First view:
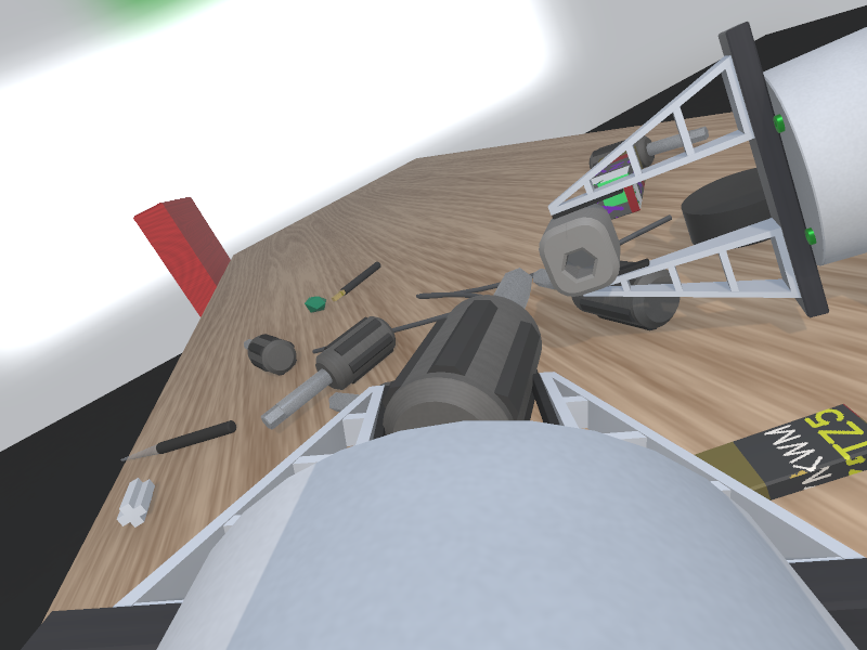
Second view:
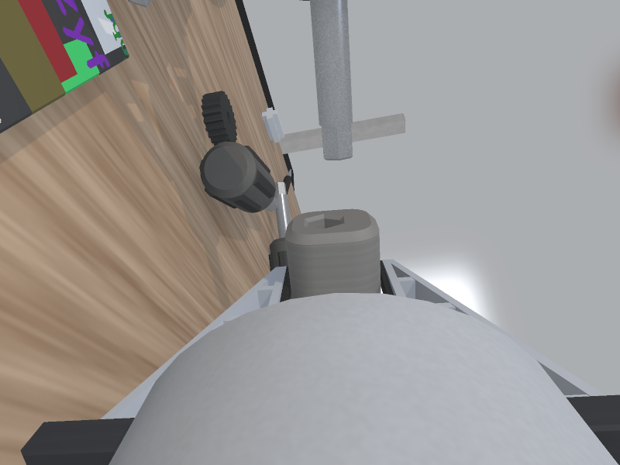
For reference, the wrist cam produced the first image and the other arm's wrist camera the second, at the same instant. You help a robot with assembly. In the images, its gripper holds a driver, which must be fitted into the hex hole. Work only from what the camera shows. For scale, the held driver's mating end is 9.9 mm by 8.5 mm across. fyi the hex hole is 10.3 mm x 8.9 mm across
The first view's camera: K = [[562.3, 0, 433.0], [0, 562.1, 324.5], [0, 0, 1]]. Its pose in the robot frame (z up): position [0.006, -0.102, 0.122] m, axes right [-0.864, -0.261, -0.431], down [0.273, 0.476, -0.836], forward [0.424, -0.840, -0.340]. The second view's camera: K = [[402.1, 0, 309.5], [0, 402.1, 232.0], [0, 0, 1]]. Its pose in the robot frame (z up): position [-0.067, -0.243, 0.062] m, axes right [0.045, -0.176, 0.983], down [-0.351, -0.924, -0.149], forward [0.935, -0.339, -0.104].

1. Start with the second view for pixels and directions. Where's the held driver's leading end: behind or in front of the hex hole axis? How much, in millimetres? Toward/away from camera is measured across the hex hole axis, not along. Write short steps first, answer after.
The second view: tip at (337, 157), hex hole at (324, 220)
The first view: tip at (518, 281), hex hole at (579, 265)
Let g be the gap along the axis, d the offset away from the second view's camera, and s the offset to the right in the second view
s ≈ 5.2 mm
In the second view it looks 18.6 mm out along the axis: 0.95 g + 0.32 d - 0.01 s = 18.6
In the first view it looks -17.1 mm across the axis (right is positive): -0.84 d - 0.54 s = -17.1
Solving: g = 13.9 mm, d = 17.0 mm
Answer: 17.0 mm behind

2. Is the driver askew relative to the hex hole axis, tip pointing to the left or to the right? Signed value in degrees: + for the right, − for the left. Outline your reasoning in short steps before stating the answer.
Tip at (337, 157)
30 mm back along its center line: (331, 48)
If it were straight, that would be at (331, 48)
The difference has a component of 0.1 px to the right
At about 3.66 px/mm, that's 0.1 / 3.66 = 0.0 mm
Its back end leans asin(0.0 / 30) = 0° that way
Answer: 0

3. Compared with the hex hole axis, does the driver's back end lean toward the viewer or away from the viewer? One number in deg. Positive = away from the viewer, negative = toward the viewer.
-1

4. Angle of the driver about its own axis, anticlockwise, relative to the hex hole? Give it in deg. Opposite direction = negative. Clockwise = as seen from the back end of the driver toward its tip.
+1
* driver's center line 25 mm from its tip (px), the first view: (505, 310)
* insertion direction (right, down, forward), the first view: [0.30, -0.40, 0.87]
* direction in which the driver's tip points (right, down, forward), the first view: [0.28, -0.39, 0.88]
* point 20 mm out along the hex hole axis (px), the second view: (318, 147)
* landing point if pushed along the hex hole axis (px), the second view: (340, 202)
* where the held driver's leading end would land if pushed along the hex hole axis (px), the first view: (525, 268)

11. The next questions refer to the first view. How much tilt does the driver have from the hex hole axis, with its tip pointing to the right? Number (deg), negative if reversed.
-1
